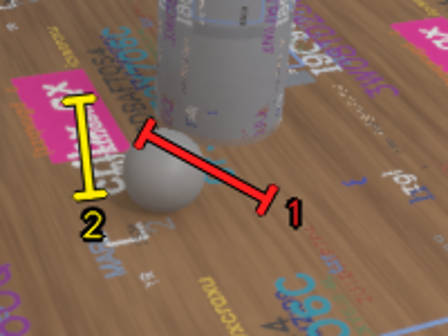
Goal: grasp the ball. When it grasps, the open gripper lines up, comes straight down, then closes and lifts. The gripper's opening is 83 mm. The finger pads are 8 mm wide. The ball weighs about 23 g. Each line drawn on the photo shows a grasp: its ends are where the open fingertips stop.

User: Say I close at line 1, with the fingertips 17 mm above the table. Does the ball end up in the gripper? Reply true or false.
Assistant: false
